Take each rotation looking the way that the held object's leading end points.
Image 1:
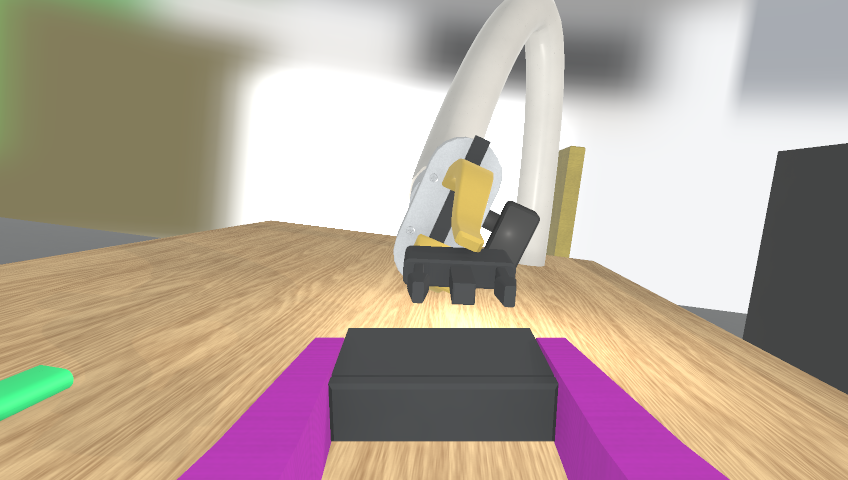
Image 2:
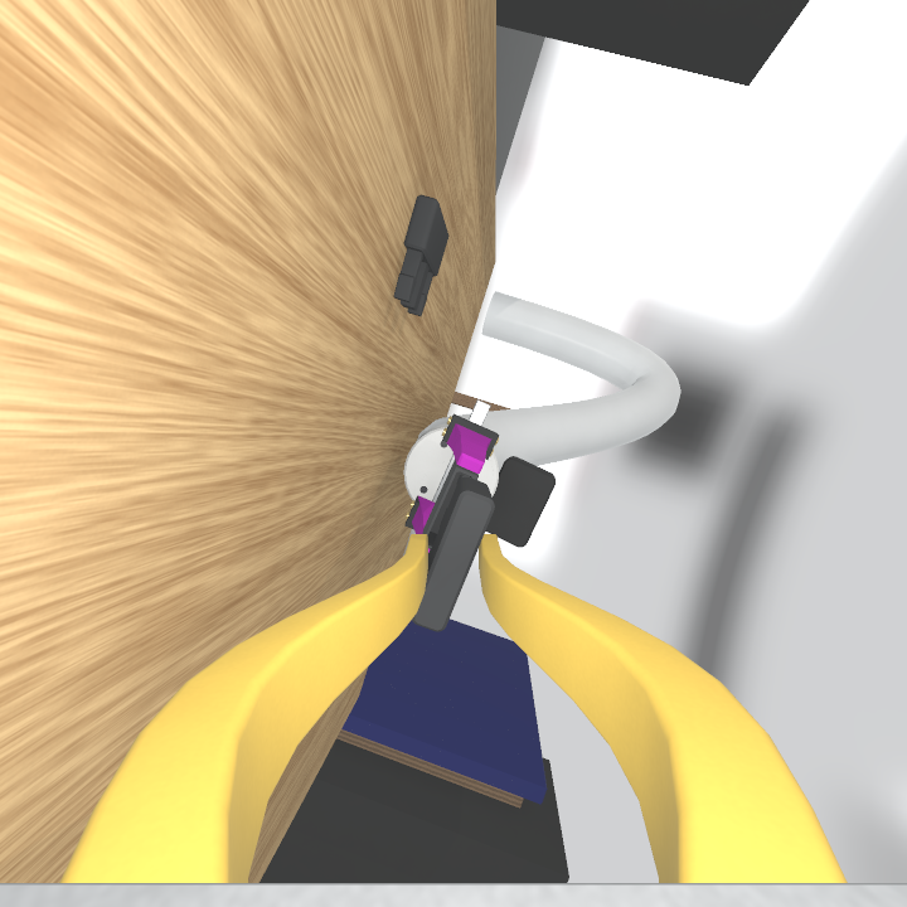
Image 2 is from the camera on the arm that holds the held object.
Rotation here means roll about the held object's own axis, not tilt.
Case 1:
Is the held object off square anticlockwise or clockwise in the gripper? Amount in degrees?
Clockwise, 21.3°

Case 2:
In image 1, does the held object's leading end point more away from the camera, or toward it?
Toward

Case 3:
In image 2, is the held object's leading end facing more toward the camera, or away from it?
Away
